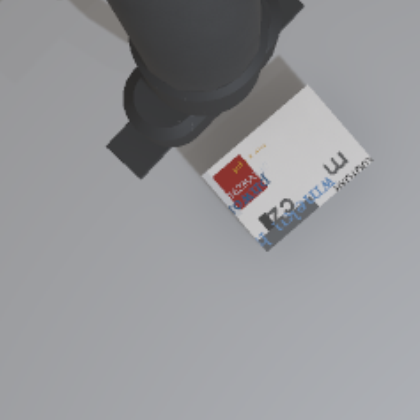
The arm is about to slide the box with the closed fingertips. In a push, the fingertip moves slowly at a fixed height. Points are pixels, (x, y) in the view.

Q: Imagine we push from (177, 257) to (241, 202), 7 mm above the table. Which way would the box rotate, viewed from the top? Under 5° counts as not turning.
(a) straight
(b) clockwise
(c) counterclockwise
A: a
